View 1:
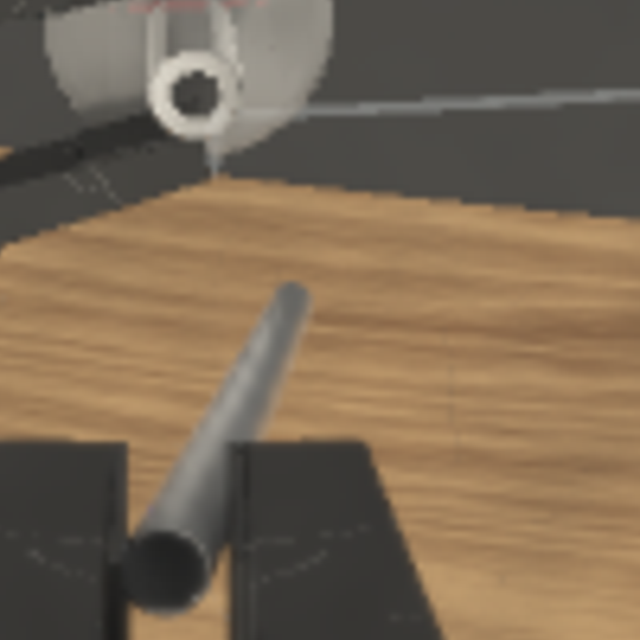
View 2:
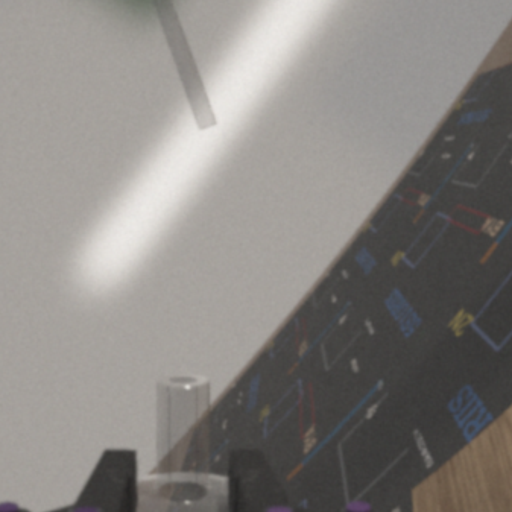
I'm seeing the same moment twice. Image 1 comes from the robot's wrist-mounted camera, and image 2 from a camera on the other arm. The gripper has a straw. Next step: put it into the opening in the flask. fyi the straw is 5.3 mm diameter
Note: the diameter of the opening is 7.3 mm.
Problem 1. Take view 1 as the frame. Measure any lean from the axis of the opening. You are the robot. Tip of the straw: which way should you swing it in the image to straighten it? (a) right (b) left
b
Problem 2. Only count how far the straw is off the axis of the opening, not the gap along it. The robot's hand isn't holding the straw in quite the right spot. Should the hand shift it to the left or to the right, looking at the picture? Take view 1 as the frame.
It should shift it to the left.
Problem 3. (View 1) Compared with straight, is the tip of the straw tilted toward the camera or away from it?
The tip is tilted 19° away from the camera.
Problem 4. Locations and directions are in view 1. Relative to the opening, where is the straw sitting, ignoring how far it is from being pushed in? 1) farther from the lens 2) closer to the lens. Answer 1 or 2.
1
